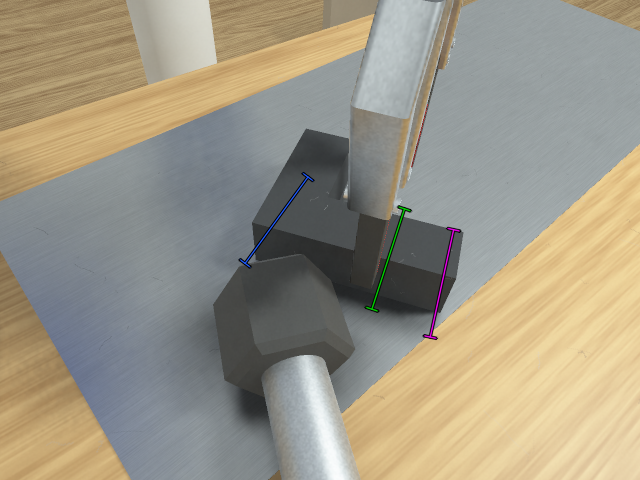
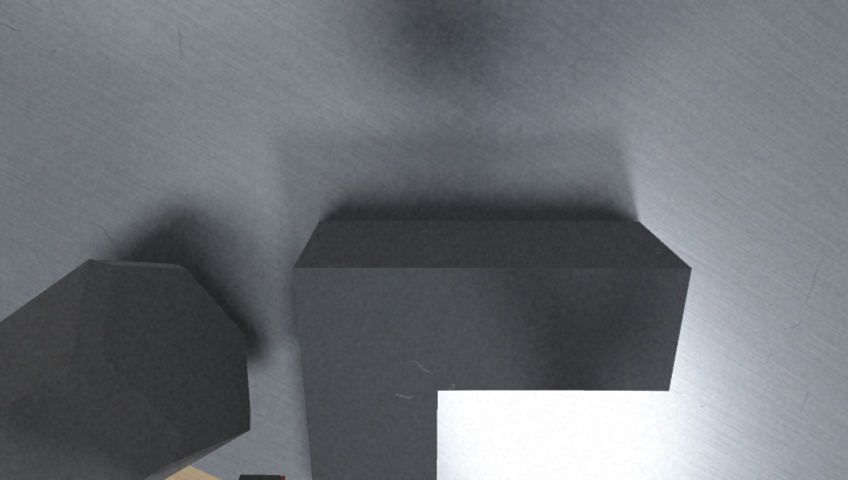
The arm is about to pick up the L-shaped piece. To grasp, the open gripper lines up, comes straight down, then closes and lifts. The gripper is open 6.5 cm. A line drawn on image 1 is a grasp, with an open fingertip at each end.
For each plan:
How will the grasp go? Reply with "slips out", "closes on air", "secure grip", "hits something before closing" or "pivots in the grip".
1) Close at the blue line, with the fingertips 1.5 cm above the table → hits something before closing
